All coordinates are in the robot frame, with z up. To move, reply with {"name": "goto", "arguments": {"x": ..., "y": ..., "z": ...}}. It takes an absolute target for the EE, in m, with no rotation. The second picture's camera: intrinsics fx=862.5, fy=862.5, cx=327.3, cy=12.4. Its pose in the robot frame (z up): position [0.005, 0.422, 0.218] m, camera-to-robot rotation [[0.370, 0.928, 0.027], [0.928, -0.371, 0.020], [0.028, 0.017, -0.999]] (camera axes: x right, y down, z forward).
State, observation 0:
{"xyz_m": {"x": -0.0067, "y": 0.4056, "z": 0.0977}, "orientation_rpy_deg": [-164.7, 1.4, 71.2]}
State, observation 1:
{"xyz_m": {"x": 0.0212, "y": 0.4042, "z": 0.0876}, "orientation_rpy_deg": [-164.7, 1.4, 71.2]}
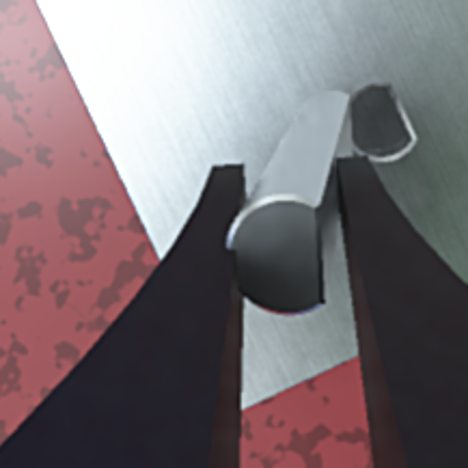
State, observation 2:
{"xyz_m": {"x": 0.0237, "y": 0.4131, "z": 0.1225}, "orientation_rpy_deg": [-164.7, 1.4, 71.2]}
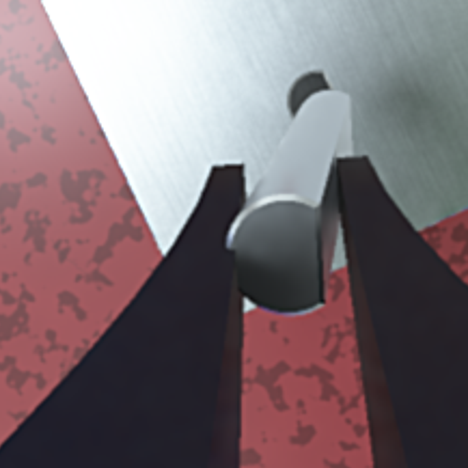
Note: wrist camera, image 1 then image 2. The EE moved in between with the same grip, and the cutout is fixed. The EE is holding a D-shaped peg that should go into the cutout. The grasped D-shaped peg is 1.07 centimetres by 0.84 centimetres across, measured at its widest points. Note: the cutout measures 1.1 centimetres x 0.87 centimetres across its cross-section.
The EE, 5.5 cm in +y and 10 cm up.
{"name": "goto", "arguments": {"x": 0.0237, "y": 0.4681, "z": 0.2225}}
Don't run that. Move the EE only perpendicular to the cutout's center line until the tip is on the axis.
{"name": "goto", "arguments": {"x": 0.0239, "y": 0.4115, "z": 0.1225}}
